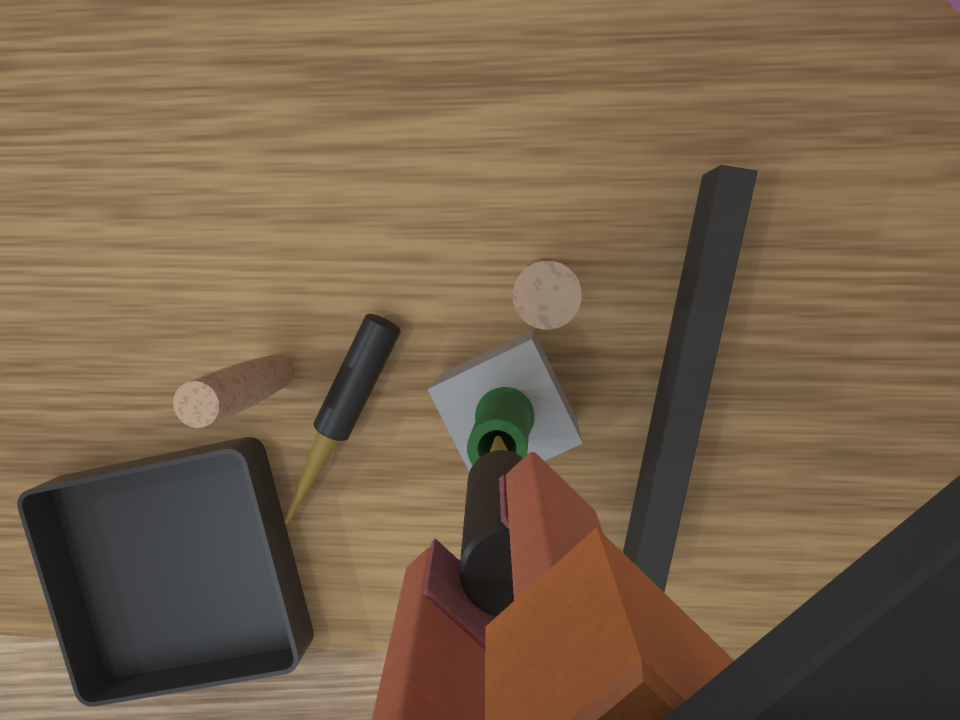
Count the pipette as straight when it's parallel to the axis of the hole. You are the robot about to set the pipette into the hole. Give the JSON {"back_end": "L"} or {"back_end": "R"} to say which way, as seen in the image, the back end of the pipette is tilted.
{"back_end": "R"}
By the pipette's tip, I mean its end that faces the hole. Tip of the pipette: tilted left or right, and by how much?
Left by 4°
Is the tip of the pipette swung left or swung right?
It's swung left.
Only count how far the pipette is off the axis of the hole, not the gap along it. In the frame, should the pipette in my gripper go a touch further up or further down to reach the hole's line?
down
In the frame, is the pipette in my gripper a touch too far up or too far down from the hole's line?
up
